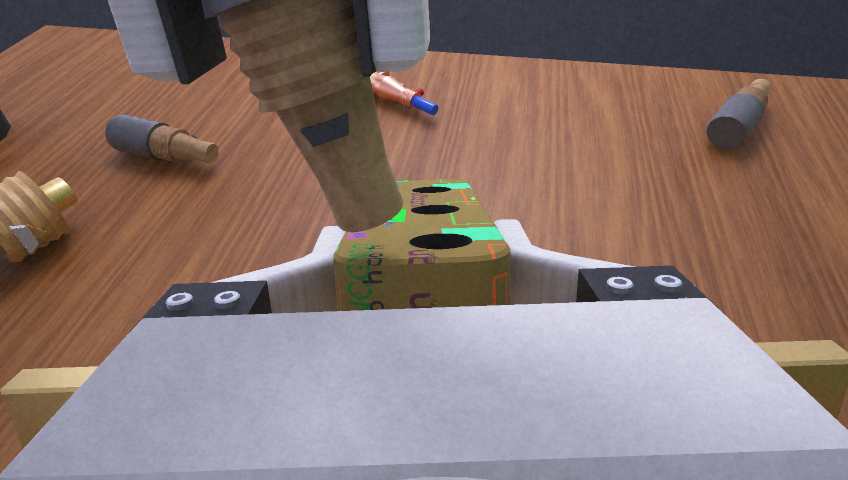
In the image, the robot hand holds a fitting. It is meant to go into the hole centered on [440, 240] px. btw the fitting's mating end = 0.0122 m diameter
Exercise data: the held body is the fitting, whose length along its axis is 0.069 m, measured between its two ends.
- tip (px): (371, 214)
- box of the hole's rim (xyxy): [409, 233, 472, 249]
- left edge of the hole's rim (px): (409, 242)
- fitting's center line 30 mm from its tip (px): (303, 43)
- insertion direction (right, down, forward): [0.04, 0.97, 0.23]
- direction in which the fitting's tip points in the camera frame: [0.31, 0.85, 0.43]
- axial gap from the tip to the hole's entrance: 8 mm
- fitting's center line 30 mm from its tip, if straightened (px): (360, 33)
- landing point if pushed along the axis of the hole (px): (373, 258)
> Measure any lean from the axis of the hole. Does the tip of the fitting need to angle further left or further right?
Further left
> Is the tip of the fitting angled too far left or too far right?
Too far right
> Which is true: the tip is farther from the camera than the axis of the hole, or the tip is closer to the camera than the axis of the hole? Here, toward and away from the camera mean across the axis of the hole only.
closer
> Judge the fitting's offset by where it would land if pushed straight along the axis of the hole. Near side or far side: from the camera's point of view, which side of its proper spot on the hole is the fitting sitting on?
Near side
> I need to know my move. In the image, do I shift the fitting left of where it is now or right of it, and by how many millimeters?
Right of it, 13 mm
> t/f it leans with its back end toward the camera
true
